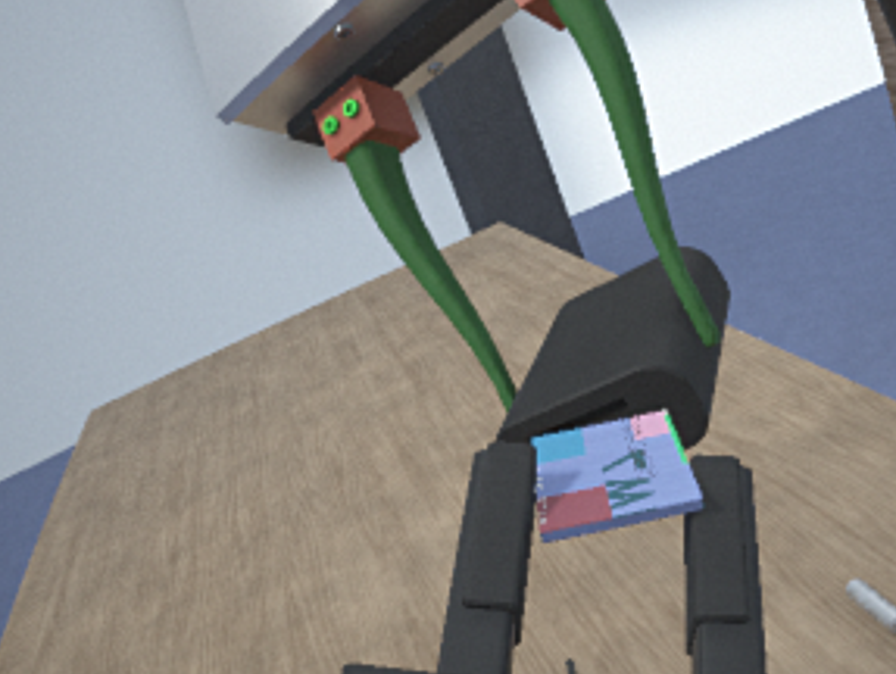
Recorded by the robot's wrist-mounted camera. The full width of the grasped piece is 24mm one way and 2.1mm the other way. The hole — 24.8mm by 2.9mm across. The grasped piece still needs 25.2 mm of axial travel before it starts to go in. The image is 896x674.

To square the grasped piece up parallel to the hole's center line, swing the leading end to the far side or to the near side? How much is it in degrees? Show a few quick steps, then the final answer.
Leading end at x=600, y=429
30 mm back along its center line: x=620, y=514
If it were straight, that would be at x=561, y=542
The difference has a component of 37.8 px to the near side
At about 4.91 px/mm, that's 37.8 / 4.91 = 7.7 mm
Its back end leans asin(7.7 / 30) = 15° that way, so its leading end points to the far side
Answer: Near side, 15°
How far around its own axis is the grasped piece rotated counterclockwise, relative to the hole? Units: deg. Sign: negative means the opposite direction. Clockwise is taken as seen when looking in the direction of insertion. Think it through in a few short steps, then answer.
Across its leading end, its midline runs from x=533, y=443 to x=667, y=415
Matched to the hole, that would run from x=543, y=464 to x=658, y=393
So it's rolled about 22° clockwise
Answer: -22
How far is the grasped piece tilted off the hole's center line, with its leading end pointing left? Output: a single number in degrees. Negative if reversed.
13
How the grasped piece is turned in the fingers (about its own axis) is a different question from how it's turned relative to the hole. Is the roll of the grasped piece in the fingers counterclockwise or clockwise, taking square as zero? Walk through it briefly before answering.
Across its leading end, its midline runs from x=533, y=443 to x=667, y=415
Square in the fingers, that would run from x=531, y=428 to x=667, y=429
So it's rolled about 14° counterclockwise
Answer: Counterclockwise
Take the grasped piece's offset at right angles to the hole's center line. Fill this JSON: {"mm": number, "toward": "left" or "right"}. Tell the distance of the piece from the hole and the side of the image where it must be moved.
{"mm": 4.6, "toward": "left"}
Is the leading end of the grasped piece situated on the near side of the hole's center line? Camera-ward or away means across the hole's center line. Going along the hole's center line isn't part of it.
Yes
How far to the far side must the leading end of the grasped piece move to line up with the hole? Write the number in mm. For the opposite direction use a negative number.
19.8
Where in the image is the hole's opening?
x=576, y=423
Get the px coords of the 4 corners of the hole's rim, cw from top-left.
x=525, y=438, x=622, y=397, x=630, y=408, x=533, y=448
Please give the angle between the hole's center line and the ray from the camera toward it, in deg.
37°
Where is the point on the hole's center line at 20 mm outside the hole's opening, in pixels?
x=554, y=482
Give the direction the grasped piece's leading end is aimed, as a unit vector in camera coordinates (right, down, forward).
[-0.14, -0.26, 0.95]
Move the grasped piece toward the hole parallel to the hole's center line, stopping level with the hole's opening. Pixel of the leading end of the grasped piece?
x=625, y=356
